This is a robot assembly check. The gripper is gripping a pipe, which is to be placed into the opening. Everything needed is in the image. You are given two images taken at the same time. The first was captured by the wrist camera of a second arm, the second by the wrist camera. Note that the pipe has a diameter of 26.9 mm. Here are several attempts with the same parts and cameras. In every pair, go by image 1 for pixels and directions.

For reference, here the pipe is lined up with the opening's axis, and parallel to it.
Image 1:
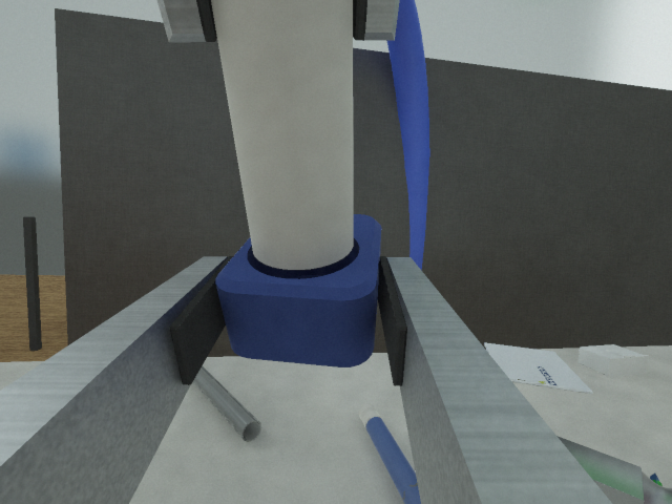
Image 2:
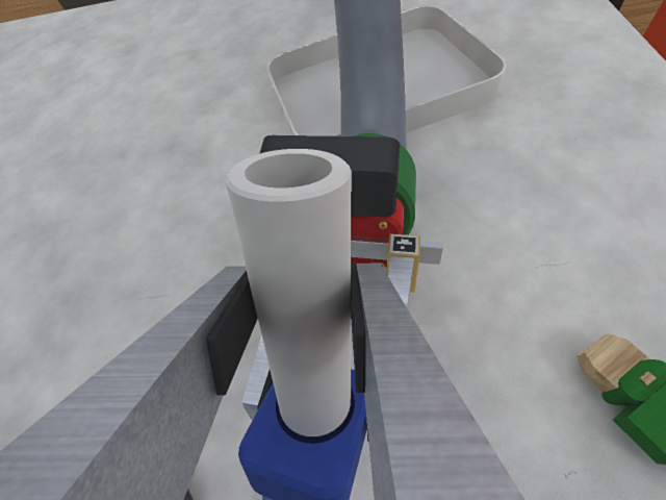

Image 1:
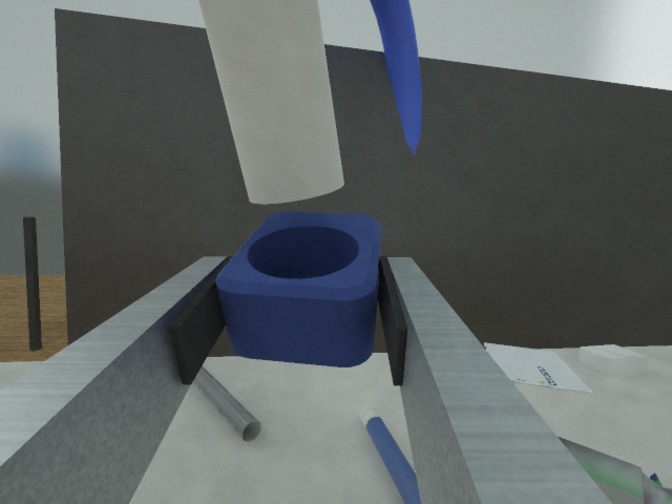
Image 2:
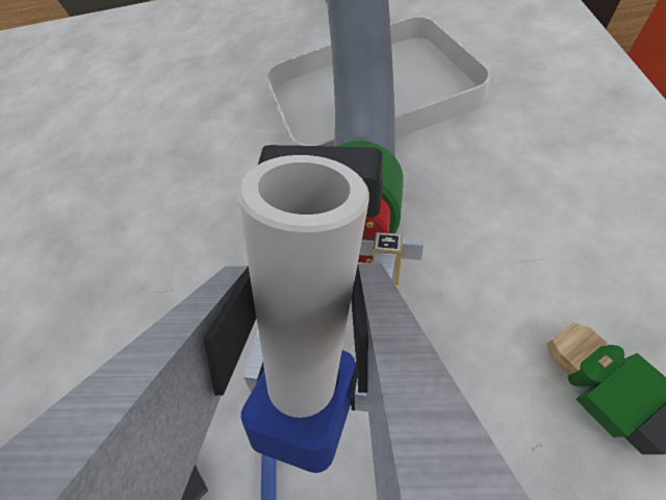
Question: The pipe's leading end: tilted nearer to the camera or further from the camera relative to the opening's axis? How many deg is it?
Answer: 8° nearer

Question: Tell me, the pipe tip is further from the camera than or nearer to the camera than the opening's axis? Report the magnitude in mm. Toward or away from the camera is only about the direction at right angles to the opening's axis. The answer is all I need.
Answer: 11 mm further

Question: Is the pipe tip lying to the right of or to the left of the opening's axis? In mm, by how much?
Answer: 1 mm left

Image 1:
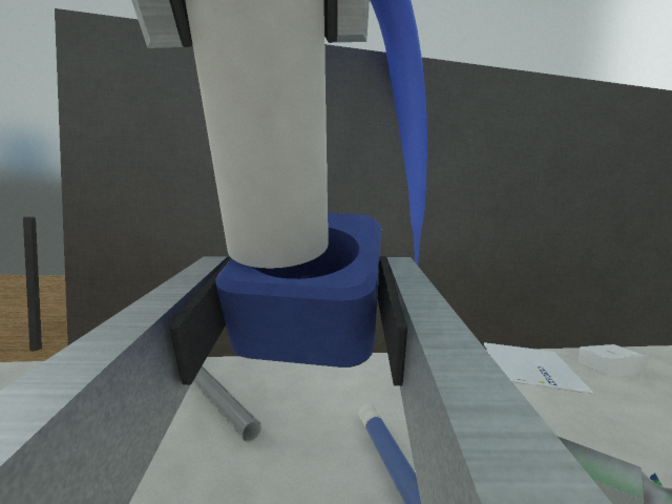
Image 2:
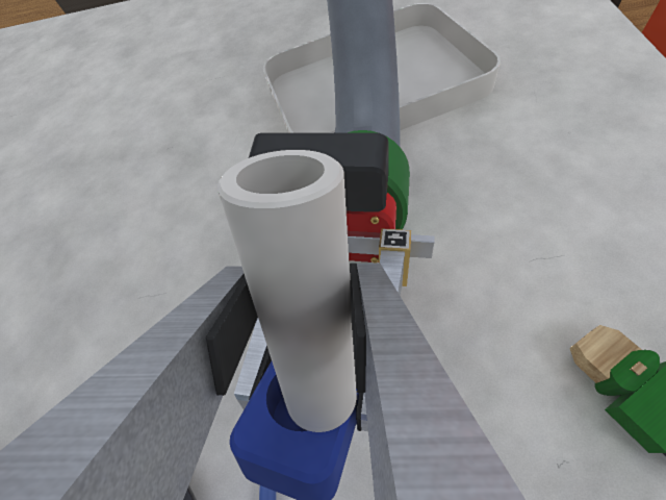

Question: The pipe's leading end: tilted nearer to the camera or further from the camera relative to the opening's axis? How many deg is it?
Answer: 2° nearer

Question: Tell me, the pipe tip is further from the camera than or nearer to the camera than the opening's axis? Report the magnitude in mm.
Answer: 2 mm further

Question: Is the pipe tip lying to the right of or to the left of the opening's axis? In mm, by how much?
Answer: 7 mm left

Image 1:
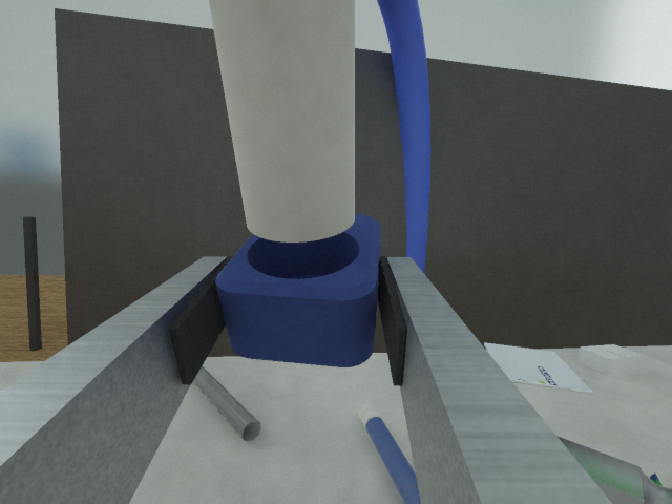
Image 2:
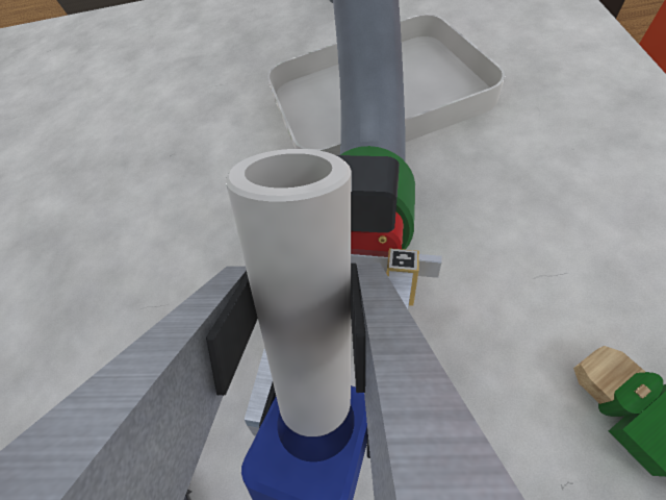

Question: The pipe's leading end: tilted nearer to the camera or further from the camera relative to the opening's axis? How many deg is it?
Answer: 0°

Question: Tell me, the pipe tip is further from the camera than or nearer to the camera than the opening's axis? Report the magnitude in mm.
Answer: 2 mm nearer

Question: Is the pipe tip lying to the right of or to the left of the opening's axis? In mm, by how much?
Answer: 0 mm

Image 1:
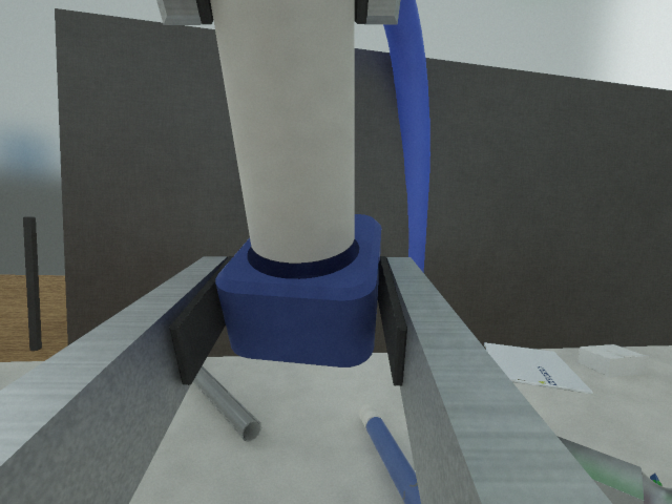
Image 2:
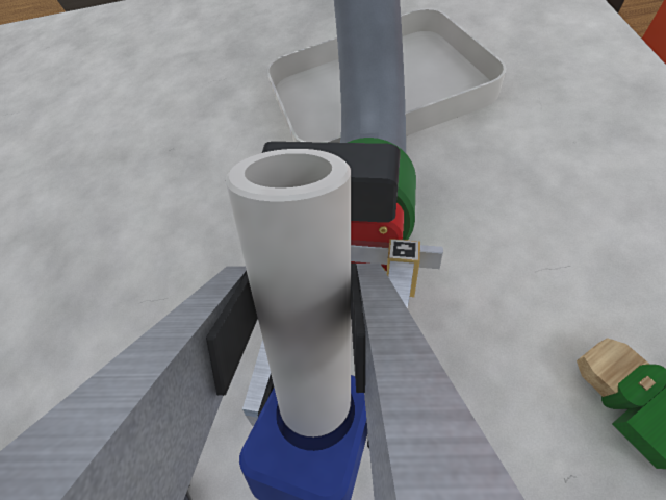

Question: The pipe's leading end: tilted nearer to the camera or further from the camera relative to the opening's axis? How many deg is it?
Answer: 0°

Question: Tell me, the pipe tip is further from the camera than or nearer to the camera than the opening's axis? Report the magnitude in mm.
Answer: 1 mm nearer

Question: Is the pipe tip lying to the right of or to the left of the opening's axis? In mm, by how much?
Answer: 0 mm
